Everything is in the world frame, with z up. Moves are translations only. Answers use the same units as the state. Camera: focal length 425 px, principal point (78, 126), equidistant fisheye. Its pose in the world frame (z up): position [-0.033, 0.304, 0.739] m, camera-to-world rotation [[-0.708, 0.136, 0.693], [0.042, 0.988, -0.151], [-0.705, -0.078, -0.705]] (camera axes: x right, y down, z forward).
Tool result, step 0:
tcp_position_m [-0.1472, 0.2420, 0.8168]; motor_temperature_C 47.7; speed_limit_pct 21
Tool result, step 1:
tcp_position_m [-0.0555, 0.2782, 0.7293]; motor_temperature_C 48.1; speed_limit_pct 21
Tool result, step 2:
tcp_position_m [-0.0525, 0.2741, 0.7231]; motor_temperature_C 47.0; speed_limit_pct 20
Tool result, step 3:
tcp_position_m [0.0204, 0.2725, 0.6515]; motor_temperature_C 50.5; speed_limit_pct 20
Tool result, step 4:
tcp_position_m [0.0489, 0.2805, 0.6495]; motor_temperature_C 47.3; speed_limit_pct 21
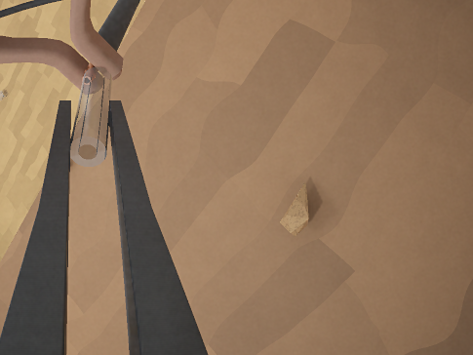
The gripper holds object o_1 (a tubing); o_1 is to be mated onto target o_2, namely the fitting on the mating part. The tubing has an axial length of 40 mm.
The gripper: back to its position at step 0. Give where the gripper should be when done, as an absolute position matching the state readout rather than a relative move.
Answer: [-0.1472, 0.2420, 0.8168]

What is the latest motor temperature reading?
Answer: 47.3 C

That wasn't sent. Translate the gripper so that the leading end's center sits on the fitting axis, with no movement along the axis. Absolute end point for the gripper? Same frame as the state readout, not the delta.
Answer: [0.0546, 0.2819, 0.6506]
